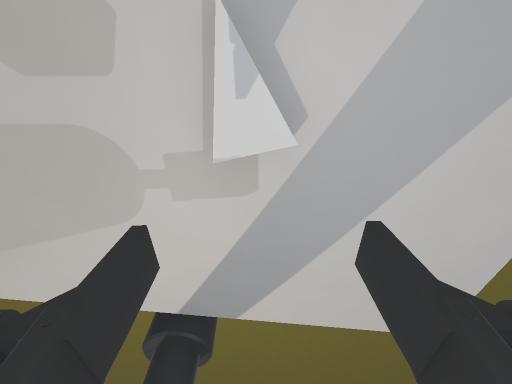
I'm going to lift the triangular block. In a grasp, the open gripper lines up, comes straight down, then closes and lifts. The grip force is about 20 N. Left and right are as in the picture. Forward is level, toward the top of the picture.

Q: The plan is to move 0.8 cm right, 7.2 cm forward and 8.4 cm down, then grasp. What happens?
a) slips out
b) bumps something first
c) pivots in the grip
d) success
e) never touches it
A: d

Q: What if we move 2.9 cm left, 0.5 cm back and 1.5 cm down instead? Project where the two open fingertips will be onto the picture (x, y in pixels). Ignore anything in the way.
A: (108, 235) and (285, 232)

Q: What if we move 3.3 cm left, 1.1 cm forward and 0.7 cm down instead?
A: (76, 218) and (280, 214)

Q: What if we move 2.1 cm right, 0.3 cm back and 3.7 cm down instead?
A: (218, 205) and (368, 203)

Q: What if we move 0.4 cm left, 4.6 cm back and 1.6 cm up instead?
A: (153, 349) and (343, 345)
